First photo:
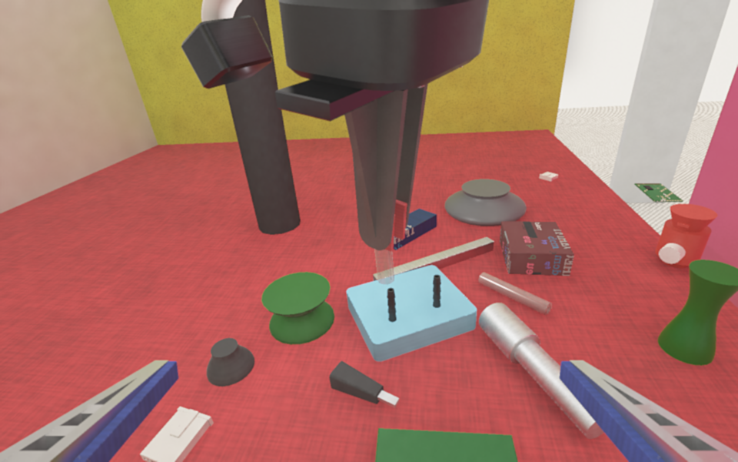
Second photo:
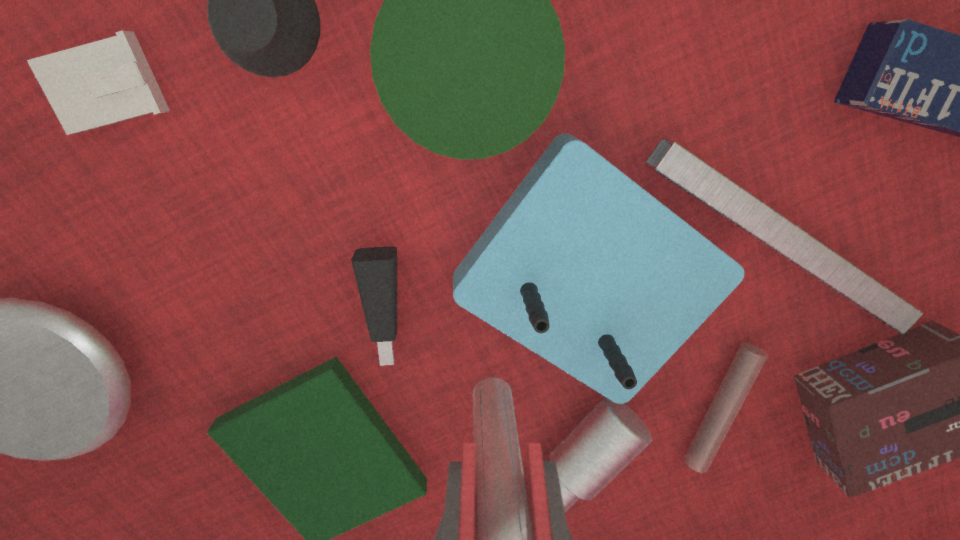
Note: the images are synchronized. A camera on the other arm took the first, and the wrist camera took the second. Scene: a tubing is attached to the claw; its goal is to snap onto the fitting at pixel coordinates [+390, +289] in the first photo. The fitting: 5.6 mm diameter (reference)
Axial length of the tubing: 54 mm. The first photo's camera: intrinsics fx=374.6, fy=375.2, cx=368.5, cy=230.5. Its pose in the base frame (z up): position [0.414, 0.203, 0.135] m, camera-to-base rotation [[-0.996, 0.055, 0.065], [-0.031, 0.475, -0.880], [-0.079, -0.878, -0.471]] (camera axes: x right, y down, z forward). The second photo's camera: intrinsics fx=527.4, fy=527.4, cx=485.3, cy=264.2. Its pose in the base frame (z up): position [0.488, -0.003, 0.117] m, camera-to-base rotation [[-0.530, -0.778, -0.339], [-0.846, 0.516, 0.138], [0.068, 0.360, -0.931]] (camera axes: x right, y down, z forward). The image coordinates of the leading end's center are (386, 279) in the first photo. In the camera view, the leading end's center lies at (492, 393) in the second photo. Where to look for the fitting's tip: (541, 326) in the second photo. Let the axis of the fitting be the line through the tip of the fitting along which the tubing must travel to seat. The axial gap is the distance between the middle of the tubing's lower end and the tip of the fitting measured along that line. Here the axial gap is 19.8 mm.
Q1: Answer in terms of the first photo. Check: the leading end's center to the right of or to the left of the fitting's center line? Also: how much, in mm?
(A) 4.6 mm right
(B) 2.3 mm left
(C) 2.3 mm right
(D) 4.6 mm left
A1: B
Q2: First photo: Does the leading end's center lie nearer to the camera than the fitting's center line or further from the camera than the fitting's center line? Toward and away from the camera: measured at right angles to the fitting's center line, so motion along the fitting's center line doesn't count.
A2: Nearer
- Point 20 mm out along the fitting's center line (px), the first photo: (389, 263)
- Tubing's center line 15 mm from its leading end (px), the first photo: (384, 257)
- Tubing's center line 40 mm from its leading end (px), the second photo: (503, 530)
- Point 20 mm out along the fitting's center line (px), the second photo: (555, 365)
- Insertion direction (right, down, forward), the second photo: [-0.07, -0.36, 0.93]
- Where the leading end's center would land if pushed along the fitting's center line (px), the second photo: (486, 351)
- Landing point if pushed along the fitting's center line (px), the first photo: (388, 307)
